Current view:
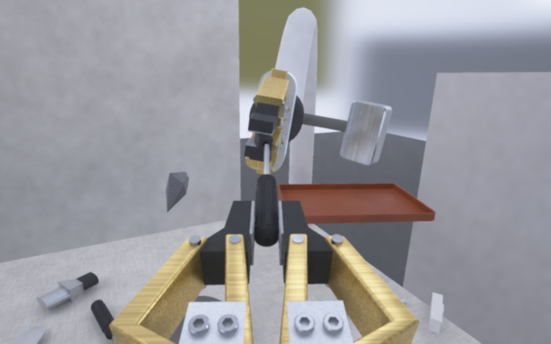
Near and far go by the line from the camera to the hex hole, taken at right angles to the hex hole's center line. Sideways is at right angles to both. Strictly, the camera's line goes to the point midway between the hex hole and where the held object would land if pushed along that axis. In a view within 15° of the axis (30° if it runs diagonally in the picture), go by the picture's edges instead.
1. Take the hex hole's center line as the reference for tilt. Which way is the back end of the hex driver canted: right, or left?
It's canted left.
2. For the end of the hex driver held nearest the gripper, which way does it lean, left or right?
left
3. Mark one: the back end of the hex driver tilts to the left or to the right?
left
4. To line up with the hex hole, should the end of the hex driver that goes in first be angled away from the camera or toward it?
away
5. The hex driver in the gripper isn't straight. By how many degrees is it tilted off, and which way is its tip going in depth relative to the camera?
5°, tip toward the camera
